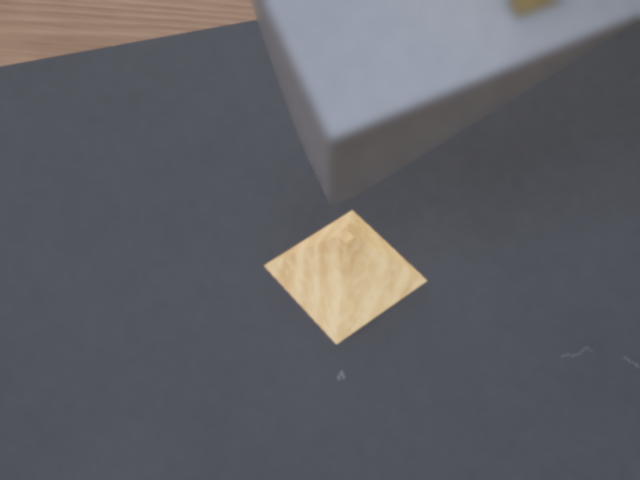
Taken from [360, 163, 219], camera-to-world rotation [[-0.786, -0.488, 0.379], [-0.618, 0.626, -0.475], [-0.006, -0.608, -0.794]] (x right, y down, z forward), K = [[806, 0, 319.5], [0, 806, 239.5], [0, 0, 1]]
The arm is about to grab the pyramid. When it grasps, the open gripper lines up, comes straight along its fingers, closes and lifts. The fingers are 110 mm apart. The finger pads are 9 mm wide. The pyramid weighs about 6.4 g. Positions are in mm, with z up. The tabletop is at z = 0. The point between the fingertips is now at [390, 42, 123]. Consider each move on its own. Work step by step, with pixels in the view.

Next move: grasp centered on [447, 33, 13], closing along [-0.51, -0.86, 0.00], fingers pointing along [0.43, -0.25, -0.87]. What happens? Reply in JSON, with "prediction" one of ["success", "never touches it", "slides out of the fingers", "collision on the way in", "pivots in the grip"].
Open fingertips: [194, 296] and [512, 196]
Their height above the table: 13 mm
Way in: clear.
The fingers overlap it by 7 mm from their tips.
They meet a corner or a slope.
That's too steep for friction to hold.
Answer: {"prediction": "slides out of the fingers"}

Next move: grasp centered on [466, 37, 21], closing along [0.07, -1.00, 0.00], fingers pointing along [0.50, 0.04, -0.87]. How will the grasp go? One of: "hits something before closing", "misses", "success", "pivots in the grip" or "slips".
Open fingertips: [196, 329] and [394, 105]
Their height above the table: 21 mm
Way in: clear.
Between the pads: nothing. They close 7 mm to the side of it.
Answer: misses
